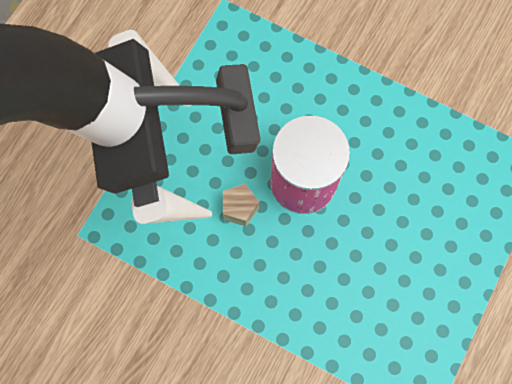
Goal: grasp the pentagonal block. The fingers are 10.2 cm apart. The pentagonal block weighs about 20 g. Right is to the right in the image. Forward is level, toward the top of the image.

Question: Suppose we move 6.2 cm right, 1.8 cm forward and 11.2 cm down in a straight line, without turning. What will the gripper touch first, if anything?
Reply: Nothing
